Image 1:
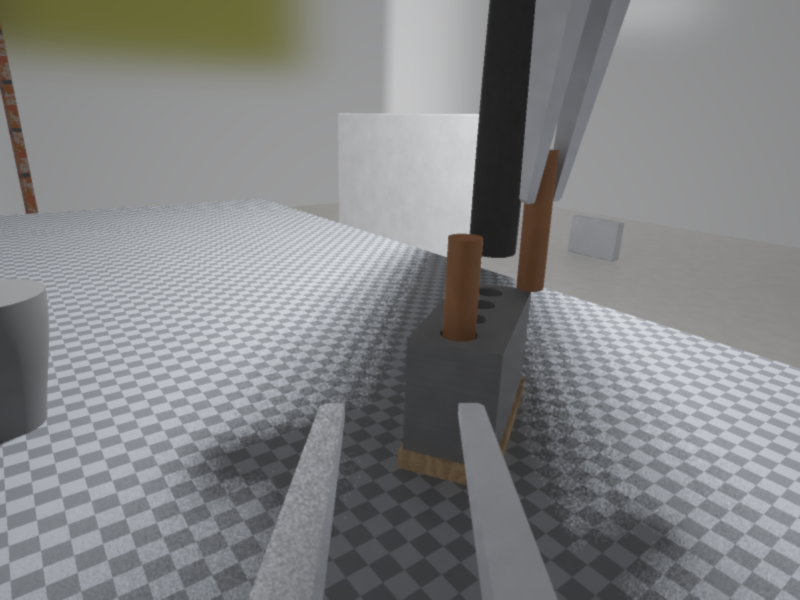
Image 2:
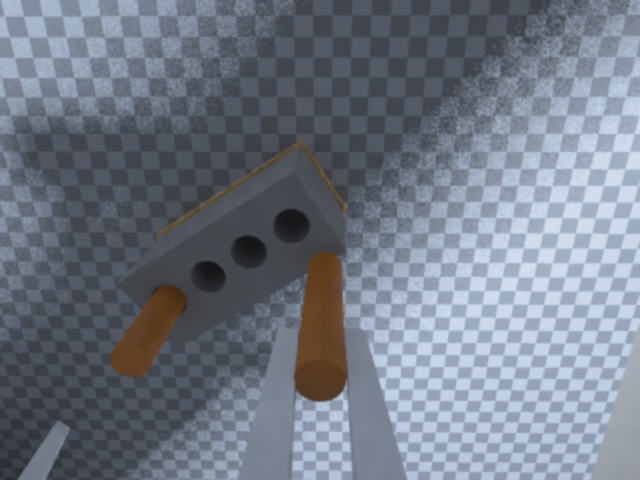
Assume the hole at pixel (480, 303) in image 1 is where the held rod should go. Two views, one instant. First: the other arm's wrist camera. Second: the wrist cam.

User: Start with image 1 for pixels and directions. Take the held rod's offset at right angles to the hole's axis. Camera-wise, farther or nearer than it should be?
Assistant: Farther
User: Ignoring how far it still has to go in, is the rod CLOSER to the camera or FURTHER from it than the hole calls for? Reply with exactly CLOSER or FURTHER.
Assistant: FURTHER
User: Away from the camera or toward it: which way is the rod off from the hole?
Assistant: away
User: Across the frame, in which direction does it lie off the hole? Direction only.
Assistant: right
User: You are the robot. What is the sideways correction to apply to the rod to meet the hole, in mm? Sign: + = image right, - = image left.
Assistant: -25.4 mm
